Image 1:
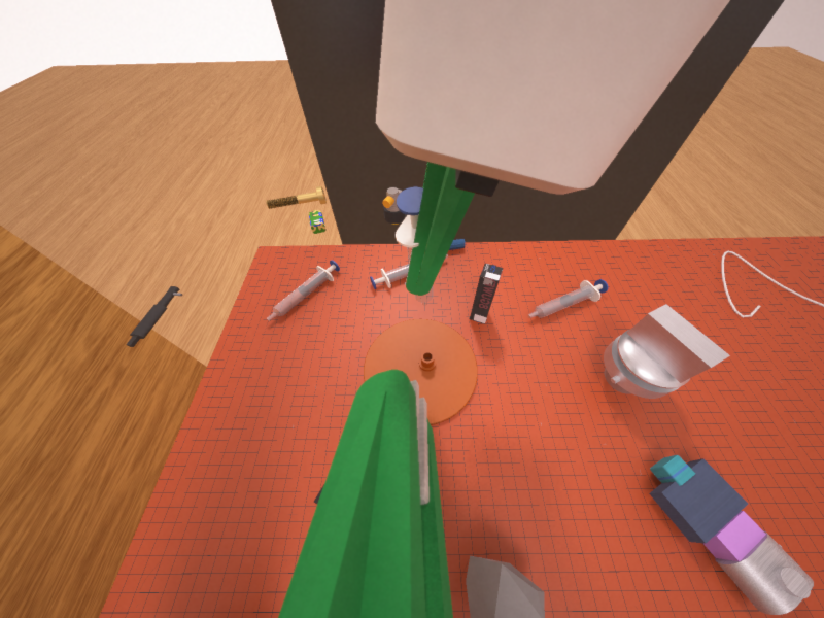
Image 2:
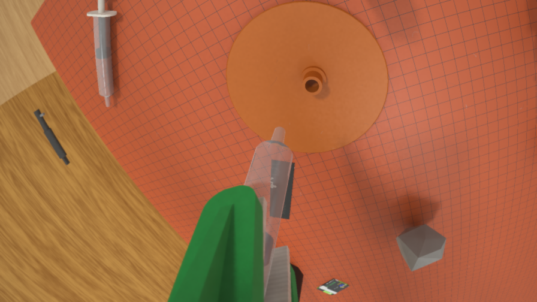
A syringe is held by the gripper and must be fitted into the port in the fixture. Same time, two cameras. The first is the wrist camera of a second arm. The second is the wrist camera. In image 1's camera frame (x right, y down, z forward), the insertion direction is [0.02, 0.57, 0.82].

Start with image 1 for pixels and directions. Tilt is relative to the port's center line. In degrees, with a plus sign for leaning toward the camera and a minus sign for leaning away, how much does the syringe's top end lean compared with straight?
+8°
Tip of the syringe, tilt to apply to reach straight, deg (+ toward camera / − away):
8°
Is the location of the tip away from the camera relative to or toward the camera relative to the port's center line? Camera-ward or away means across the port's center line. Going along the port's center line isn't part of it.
away
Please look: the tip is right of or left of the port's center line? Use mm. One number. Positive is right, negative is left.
-3
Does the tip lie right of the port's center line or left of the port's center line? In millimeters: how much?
left, 3 mm
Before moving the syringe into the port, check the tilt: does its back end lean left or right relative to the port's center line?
left
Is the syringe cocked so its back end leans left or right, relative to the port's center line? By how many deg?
left, 3 degrees
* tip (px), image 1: [424, 303]
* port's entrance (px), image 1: [427, 356]
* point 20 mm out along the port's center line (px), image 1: [428, 345]
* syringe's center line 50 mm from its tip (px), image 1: [420, 260]
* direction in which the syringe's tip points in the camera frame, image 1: [0.08, 0.44, 0.89]
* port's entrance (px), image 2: [311, 86]
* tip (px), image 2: [280, 130]
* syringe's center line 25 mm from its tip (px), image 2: [266, 184]
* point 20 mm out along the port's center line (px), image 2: [309, 100]
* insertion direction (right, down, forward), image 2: [0.20, -0.56, 0.80]
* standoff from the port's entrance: 65 mm
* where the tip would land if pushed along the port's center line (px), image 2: [299, 72]
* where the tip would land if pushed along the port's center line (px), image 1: [424, 346]
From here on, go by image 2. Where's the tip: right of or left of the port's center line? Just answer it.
left
